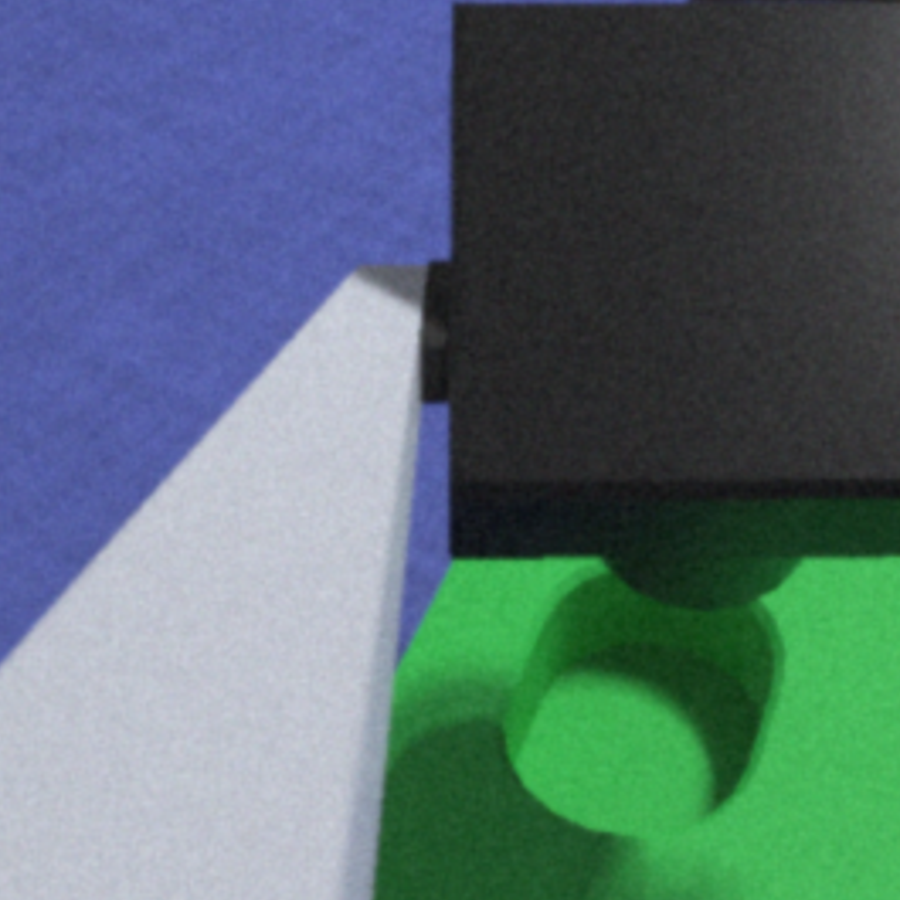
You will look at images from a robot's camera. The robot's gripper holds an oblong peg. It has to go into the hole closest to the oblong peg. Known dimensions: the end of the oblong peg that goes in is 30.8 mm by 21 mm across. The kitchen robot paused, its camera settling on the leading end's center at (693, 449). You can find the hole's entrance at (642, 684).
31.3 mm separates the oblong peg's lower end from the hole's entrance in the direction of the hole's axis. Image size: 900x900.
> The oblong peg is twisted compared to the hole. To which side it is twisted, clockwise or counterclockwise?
Counterclockwise

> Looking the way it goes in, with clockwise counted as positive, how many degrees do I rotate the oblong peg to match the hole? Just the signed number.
+21

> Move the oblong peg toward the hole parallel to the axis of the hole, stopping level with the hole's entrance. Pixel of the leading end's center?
(673, 674)

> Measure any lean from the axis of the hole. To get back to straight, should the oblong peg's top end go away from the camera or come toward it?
Away

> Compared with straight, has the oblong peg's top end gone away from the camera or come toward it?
Toward

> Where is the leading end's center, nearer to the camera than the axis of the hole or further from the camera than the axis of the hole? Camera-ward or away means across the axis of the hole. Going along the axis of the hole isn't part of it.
Further

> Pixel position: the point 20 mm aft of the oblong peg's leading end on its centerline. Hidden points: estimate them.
(720, 336)

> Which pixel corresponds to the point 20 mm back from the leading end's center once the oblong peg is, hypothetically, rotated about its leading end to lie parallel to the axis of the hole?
(709, 273)

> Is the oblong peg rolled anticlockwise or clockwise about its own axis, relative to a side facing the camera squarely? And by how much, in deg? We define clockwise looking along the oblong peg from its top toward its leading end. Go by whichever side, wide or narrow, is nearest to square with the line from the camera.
16° anticlockwise

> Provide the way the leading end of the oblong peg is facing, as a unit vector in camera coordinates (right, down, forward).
[-0.02, 0.54, 0.84]

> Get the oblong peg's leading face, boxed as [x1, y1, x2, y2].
[575, 305, 815, 609]
